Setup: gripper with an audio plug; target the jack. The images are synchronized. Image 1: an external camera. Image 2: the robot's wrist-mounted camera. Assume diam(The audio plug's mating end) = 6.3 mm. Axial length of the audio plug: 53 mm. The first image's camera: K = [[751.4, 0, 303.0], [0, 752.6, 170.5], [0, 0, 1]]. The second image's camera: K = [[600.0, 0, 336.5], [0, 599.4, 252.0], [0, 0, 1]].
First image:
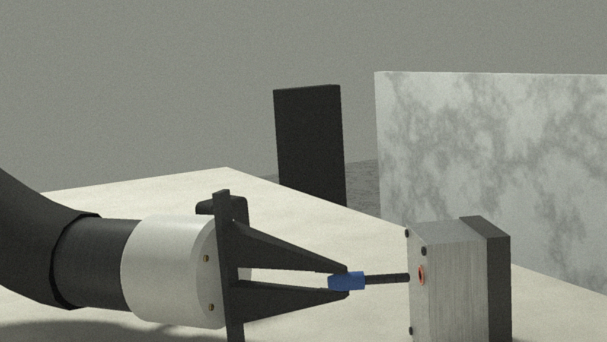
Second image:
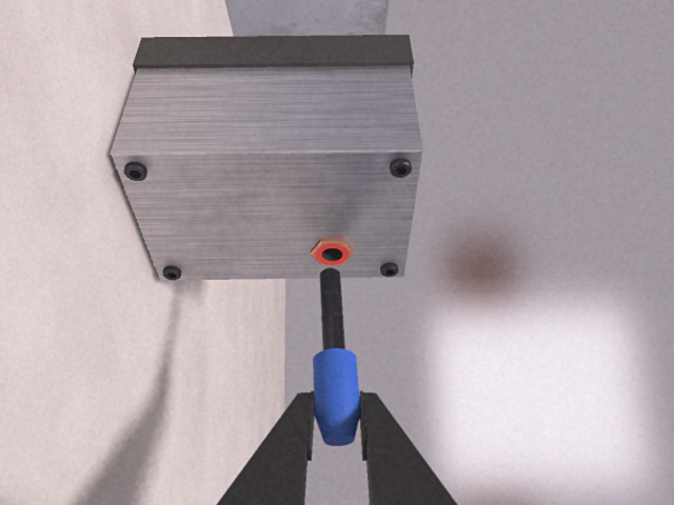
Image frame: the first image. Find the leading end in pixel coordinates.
[409, 277]
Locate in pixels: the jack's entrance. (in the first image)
[420, 275]
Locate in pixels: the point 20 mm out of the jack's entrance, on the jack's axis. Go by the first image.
[389, 278]
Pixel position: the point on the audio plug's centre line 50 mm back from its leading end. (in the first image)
[332, 282]
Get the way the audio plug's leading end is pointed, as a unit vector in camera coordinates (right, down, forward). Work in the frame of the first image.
[0.99, -0.05, 0.10]
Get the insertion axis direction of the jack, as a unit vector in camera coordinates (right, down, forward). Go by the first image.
[0.99, -0.08, 0.09]
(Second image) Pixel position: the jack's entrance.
[332, 254]
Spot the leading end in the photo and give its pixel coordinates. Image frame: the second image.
[329, 272]
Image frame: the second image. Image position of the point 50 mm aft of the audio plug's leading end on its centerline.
[338, 429]
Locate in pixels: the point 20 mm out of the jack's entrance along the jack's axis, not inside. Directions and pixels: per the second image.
[333, 307]
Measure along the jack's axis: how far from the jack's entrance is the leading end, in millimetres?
7.1 mm
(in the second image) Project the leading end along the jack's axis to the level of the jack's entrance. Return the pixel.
[329, 254]
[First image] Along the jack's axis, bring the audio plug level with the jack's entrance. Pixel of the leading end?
[420, 276]
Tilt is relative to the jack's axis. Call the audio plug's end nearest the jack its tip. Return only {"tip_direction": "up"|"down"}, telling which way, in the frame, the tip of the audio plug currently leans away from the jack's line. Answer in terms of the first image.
{"tip_direction": "down"}
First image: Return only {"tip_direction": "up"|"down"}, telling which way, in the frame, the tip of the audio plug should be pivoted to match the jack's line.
{"tip_direction": "up"}
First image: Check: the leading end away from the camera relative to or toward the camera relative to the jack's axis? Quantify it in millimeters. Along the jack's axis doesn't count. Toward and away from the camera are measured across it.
away, 0.5 mm
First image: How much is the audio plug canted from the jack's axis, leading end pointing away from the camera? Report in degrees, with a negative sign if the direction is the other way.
1
